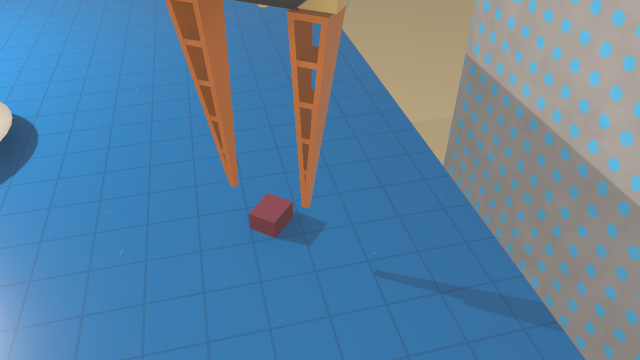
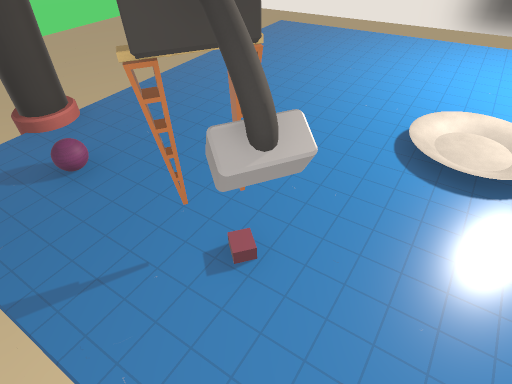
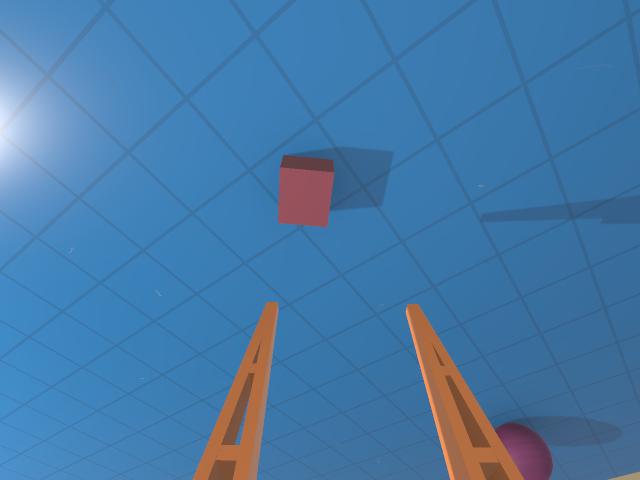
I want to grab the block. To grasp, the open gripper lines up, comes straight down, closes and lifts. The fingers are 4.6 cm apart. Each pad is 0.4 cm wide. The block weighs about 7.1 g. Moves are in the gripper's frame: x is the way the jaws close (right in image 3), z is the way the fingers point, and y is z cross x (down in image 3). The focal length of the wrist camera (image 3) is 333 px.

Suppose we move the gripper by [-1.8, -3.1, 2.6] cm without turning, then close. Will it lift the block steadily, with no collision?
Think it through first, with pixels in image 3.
Open fingertips: [234, 195] and [357, 198]
Their height above the table: 2.6 cm
Way in: clear.
Between the pads: nothing. They close 1.1 cm short of it.
Answer: No
